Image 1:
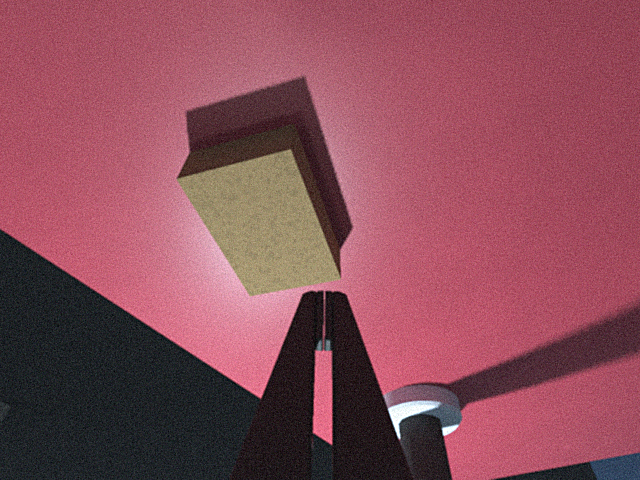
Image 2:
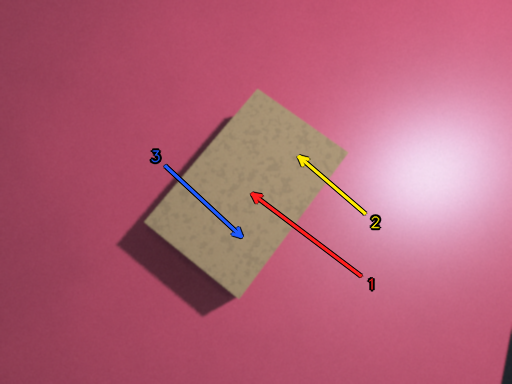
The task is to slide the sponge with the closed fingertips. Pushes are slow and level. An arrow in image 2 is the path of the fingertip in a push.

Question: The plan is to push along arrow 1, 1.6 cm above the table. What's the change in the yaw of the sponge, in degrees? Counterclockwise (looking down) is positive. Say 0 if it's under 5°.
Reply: 0
